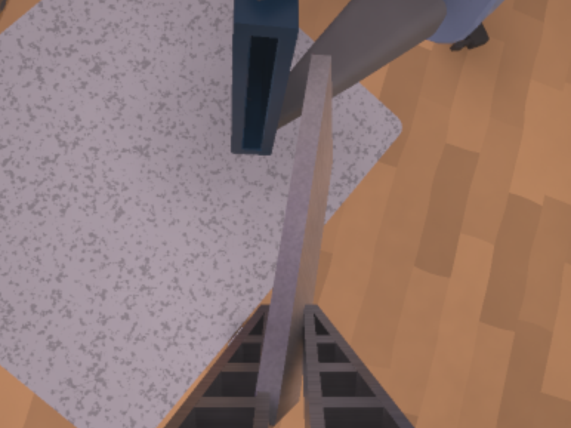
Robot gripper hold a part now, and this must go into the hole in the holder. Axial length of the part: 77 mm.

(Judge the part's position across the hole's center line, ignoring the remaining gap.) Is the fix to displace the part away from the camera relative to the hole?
No

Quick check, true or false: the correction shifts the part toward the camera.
True

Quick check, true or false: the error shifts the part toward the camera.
False

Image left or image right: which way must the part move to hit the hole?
Image left

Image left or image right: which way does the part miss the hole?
Image right

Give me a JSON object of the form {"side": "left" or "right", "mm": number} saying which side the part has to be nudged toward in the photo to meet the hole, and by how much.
{"side": "left", "mm": 19}

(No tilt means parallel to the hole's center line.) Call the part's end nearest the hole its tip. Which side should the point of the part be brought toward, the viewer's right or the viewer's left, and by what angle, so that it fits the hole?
The viewer's left, 9°

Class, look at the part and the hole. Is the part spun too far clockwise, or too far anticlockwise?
anticlockwise

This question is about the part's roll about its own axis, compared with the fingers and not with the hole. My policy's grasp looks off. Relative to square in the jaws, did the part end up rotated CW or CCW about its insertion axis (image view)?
CCW

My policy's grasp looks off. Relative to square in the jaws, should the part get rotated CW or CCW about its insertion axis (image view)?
CW
